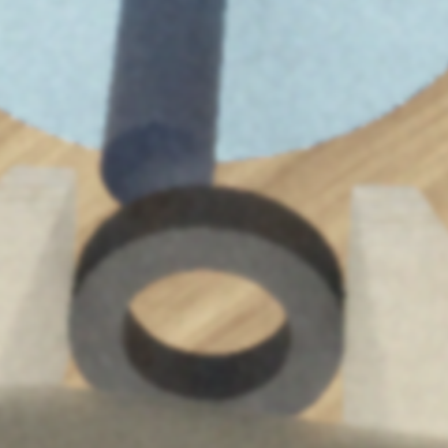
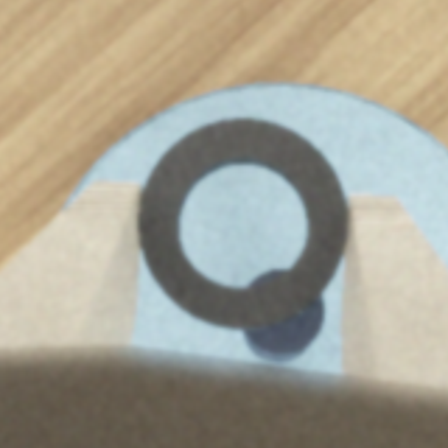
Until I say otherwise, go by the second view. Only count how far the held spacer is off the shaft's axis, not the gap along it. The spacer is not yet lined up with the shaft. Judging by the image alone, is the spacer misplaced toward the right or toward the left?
Toward the left
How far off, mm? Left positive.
2.9 mm
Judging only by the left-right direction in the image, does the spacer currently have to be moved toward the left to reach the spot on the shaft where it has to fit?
No
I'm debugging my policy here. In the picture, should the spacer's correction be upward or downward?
Downward
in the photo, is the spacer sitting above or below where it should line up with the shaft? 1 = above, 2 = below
1
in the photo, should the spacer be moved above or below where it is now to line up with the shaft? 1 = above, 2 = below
2
